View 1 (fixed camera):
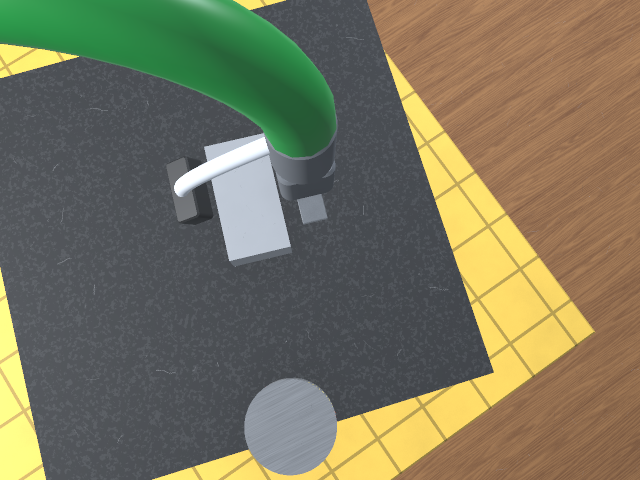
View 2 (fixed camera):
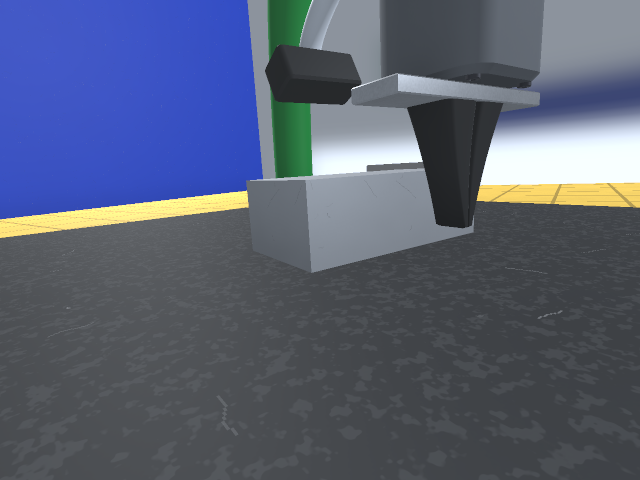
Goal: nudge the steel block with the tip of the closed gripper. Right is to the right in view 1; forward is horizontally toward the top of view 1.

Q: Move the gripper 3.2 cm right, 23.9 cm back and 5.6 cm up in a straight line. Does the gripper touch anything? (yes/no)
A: no
